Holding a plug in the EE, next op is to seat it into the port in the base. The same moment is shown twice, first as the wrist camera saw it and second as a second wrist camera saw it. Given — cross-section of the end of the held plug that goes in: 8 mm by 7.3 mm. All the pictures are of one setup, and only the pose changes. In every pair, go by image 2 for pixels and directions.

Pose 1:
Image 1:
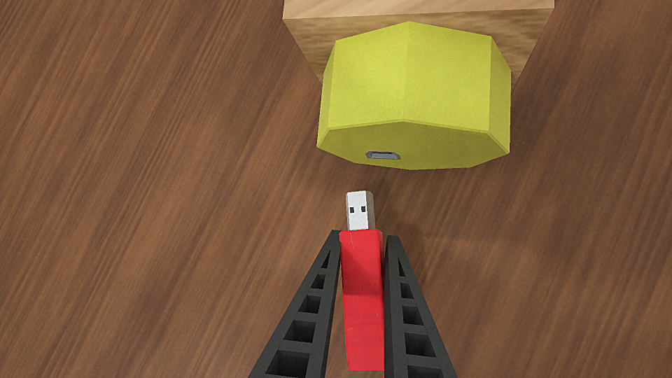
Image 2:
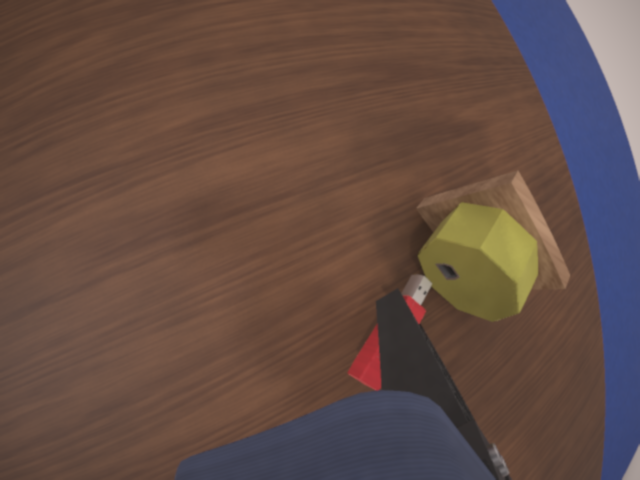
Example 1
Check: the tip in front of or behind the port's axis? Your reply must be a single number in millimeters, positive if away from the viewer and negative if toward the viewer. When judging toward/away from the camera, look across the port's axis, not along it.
-2
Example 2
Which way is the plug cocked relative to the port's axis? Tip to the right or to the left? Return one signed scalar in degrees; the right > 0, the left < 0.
-7
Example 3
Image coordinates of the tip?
(423, 279)
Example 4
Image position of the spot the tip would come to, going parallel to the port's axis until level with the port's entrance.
(436, 260)

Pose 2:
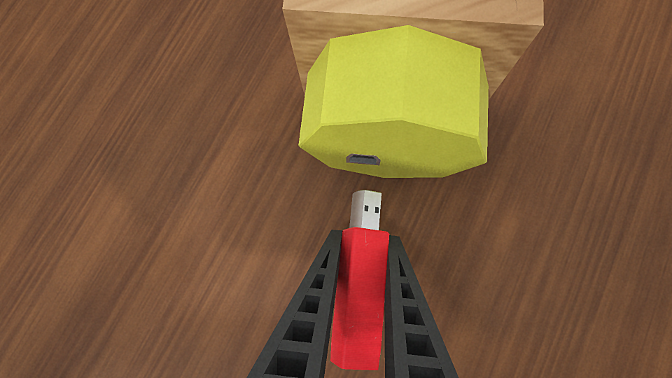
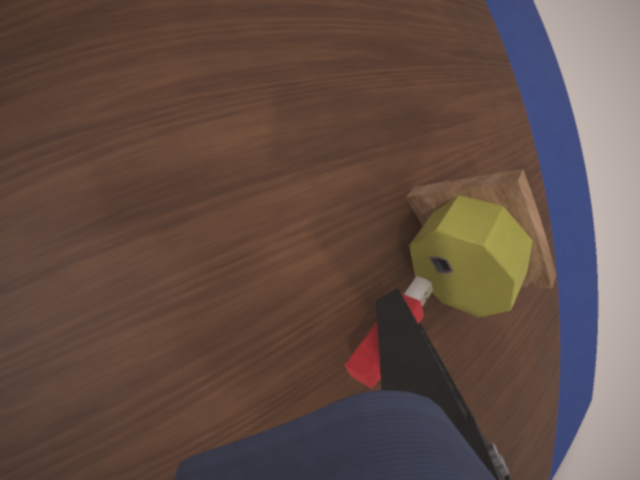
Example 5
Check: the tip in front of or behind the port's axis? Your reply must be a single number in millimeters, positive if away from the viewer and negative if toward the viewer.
6
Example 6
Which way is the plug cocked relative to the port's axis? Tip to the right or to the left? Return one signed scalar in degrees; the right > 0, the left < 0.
0
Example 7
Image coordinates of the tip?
(425, 283)
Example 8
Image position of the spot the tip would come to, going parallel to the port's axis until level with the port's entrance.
(434, 269)
